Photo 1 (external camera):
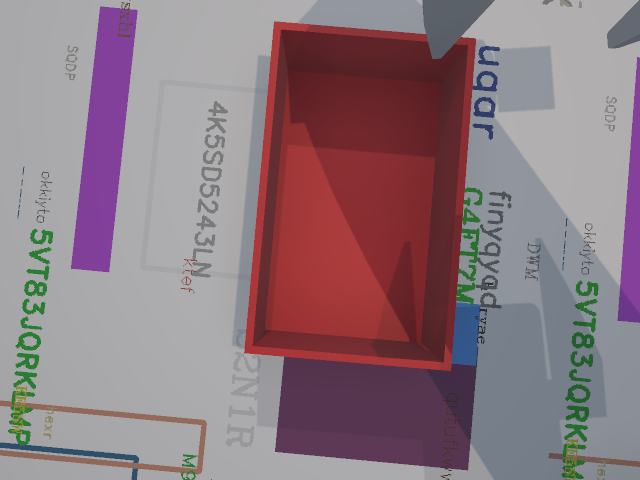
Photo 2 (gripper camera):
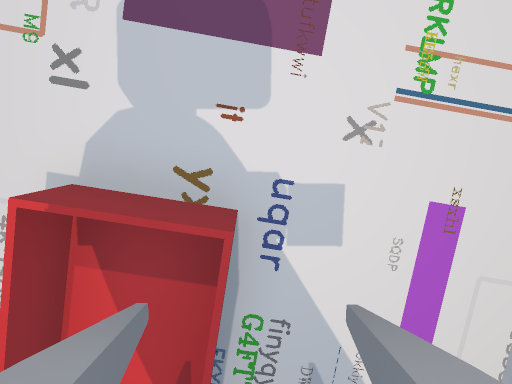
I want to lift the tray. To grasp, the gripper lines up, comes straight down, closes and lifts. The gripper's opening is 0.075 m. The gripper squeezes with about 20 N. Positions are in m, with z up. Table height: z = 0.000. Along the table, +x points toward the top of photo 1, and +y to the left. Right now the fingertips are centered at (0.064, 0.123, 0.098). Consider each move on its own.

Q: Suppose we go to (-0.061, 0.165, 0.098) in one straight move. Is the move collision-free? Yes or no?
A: Yes

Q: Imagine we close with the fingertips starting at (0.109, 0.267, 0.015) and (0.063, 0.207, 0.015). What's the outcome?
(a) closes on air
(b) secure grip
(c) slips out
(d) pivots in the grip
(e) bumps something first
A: b

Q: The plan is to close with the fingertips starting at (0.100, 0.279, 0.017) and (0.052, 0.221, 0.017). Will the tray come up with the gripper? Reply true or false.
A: true

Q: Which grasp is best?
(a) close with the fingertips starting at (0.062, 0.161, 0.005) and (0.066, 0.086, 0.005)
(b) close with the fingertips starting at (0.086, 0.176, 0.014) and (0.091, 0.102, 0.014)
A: (a)

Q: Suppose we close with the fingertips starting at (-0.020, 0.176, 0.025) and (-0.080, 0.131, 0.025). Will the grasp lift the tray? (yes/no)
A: yes

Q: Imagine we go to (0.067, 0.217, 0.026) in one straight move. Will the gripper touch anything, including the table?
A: Yes.
